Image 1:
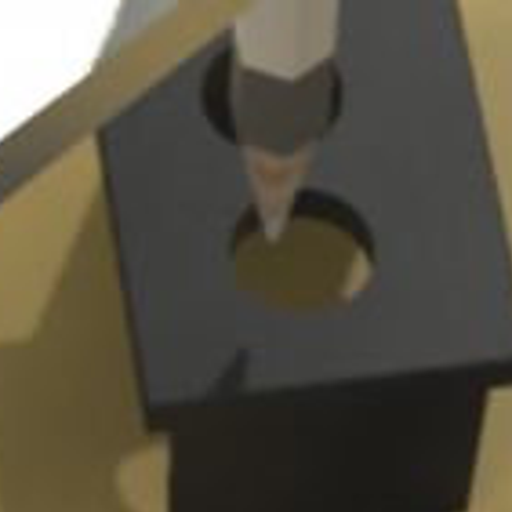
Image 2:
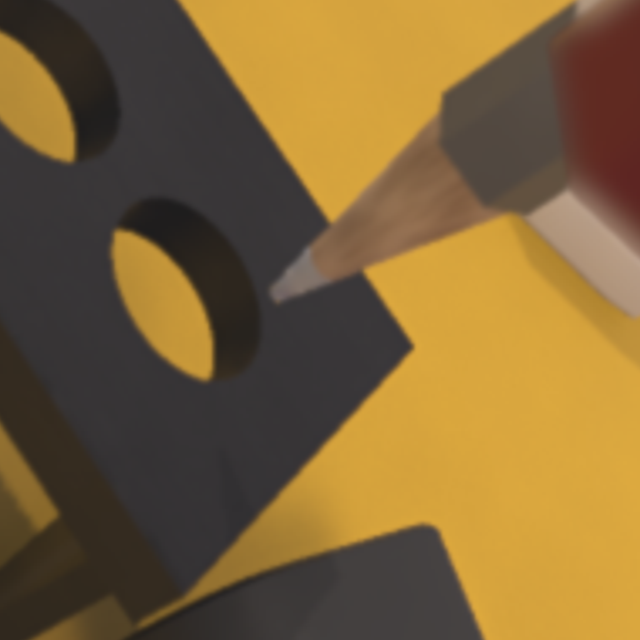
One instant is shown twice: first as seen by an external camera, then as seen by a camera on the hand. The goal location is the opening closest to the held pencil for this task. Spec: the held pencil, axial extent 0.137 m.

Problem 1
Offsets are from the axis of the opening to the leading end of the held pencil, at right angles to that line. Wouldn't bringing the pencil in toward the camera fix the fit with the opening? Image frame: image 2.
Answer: No
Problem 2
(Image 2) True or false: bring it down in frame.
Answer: False
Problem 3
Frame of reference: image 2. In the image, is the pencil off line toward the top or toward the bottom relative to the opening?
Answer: Toward the bottom
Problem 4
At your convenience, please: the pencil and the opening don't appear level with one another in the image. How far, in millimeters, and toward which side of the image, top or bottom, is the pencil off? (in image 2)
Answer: Toward the bottom, 4.0 mm
